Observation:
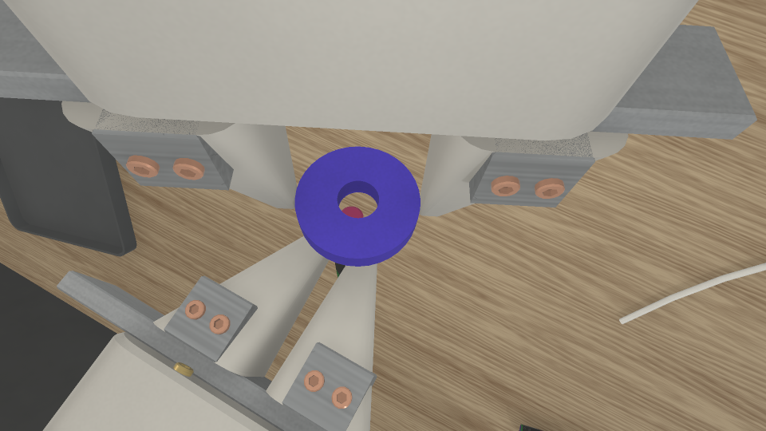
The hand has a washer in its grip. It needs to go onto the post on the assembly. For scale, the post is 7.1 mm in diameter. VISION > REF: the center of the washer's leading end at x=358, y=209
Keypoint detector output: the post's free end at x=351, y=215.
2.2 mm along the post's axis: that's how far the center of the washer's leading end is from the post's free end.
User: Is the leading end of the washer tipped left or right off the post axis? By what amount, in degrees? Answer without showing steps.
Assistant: Left, 1°
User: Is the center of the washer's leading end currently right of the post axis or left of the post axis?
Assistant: Right
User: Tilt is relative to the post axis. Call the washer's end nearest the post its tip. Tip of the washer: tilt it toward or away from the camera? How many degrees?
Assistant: Toward, 2°
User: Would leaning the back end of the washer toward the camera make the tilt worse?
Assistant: Yes
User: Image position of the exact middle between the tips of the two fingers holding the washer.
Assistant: x=358, y=204
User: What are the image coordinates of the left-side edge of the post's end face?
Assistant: x=341, y=216
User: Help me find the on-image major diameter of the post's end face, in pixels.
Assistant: 19 px
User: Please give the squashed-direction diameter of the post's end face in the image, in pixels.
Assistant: 17 px
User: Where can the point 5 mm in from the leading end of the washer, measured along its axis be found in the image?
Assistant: x=358, y=202
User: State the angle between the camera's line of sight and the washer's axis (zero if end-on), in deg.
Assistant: 26°
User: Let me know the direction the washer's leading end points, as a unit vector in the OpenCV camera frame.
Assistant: [-0.06, 0.42, 0.91]
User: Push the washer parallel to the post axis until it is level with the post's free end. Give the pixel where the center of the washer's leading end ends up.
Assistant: x=358, y=213
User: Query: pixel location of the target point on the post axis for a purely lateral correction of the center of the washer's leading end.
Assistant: x=351, y=212
